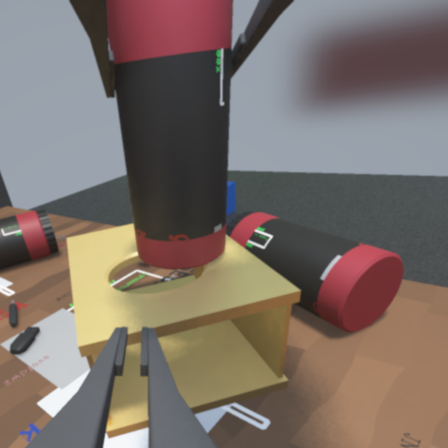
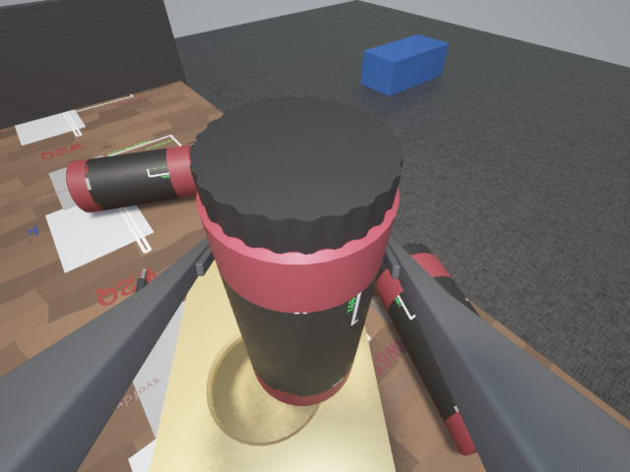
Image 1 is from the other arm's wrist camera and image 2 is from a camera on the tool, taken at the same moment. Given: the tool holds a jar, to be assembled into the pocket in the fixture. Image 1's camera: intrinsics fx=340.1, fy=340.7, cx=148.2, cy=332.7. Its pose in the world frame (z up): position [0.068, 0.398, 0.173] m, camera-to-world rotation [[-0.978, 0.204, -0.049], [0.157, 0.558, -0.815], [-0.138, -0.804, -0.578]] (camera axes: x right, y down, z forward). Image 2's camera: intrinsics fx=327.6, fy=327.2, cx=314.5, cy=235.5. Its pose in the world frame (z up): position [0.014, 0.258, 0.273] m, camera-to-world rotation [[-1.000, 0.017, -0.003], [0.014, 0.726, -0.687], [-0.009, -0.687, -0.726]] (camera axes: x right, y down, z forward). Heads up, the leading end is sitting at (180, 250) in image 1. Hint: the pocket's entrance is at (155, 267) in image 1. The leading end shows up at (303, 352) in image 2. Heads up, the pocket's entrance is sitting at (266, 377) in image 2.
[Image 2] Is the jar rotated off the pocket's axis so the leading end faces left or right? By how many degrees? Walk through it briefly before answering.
Leading end at (303, 352)
50 mm back along its center line: (302, 313)
If it were straight, that would be at (299, 309)
The difference has a component of 1.7 px right
At about 1.99 px/mm, that's 1.7 / 1.99 = 0.9 mm
Its top leans asin(0.9 / 50) = 1° that way, so its leading end points left
Answer: Left, 1 degree

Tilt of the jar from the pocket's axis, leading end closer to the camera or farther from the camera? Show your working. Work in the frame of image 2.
Leading end at (303, 352)
50 mm back along its center line: (302, 313)
If it were straight, that would be at (299, 309)
The difference has a component of 3.6 px closer to the camera
At about 1.75 px/mm, that's 3.6 / 1.75 = 2.1 mm
Its top leans asin(2.1 / 50) = 2° that way, so its leading end points farther from the camera
Answer: Farther

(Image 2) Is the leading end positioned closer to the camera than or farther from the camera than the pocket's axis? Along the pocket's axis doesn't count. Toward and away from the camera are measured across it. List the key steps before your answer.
Image 2: leading end at (303, 352), pocket at (266, 377)
Image 1: leading end at (180, 250), pocket at (155, 267)
Let g be the gap along the axis, d the offset away from image 2's camera, and s the offset to the right in image 2
s ≈ 24.2 mm
In image 2 it looks 5.2 mm out along the axis: 0.37 g + 0.92 d - 0.14 s = 5.2
In image 1 it looks 9.4 mm out along the axis: 0.91 g + 0.39 d + 0.14 s = 9.4
Solving: g = 3.1 mm, d = 8.1 mm
Answer: Farther
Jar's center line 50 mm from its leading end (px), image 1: (177, 175)
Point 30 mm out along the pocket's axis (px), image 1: (149, 224)
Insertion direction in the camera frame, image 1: [0.14, 0.80, 0.58]
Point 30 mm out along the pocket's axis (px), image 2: (259, 355)
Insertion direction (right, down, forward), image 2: [0.01, 0.69, 0.73]
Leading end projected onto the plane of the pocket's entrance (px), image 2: (303, 354)
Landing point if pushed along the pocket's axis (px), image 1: (181, 254)

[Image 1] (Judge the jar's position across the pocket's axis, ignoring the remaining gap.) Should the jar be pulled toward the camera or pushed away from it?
pulled
